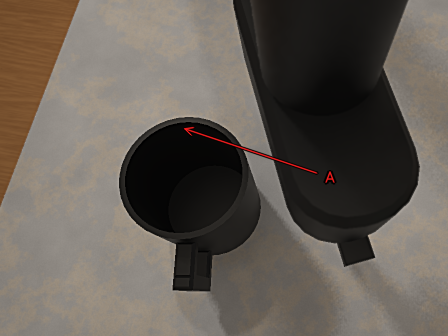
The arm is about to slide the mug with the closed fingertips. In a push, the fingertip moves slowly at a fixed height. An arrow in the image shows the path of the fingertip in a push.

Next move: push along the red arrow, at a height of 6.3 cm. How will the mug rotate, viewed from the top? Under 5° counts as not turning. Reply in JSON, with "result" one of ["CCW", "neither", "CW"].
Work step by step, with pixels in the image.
The push goes from [316, 173] to [184, 128].
In the image, it goes mostly left.
The center of mass is at [202, 204]. Projected to the push's height, it's at [190, 192].
The push's line passes above the center of mass.
Pushing left, above the center of mass, turns it counterclockwise.
Answer: {"result": "CCW"}
